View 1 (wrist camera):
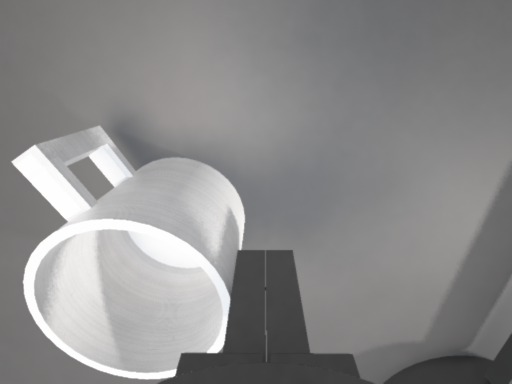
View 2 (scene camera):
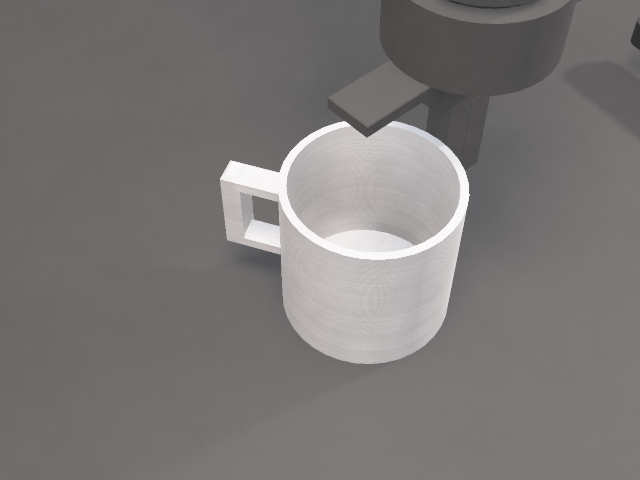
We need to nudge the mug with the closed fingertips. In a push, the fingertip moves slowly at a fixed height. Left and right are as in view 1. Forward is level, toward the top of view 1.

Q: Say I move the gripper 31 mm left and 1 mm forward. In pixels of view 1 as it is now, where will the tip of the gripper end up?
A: [199, 256]

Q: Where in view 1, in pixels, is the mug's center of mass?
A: [159, 237]

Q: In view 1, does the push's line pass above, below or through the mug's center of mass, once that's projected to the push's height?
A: Through it

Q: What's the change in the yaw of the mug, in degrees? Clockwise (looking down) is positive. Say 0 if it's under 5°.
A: 0
